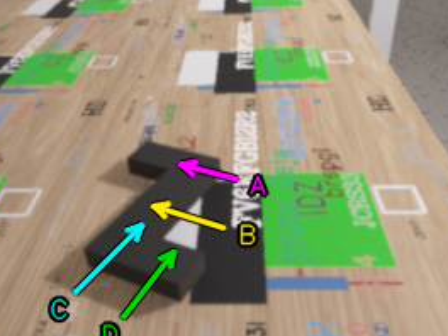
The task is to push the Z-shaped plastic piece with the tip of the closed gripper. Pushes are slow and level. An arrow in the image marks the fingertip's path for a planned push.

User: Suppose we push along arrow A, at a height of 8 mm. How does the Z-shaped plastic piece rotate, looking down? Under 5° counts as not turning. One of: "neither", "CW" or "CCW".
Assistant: CCW

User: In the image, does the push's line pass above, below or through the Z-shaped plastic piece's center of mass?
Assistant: Above it

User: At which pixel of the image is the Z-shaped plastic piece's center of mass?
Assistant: (161, 207)

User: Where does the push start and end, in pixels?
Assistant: From (236, 179) to (181, 164)
